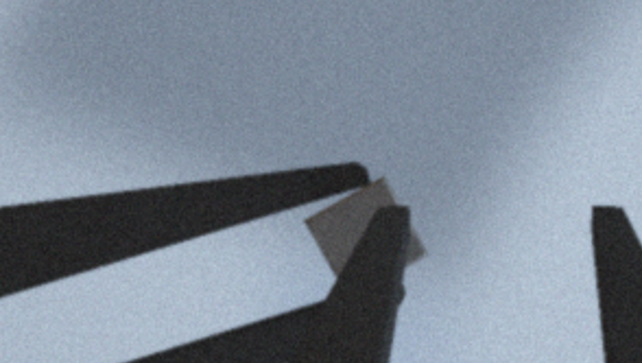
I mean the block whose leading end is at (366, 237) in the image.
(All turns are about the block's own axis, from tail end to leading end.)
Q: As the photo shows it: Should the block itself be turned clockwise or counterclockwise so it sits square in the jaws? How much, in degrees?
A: 12 deg clockwise
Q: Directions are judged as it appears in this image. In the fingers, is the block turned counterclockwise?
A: Yes
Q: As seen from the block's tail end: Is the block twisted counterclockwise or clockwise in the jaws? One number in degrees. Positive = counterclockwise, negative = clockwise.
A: -12
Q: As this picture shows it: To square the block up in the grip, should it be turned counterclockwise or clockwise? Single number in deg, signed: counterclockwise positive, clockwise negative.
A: -12
